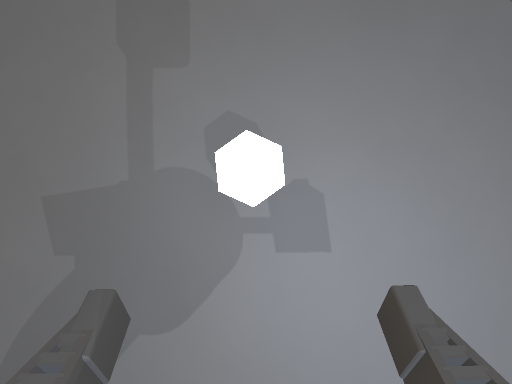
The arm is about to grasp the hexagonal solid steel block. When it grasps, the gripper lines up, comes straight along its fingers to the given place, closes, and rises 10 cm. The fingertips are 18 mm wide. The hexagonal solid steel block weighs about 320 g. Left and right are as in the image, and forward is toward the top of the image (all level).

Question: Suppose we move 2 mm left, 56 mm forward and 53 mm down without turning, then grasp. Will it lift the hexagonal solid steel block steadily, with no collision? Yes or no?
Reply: Yes
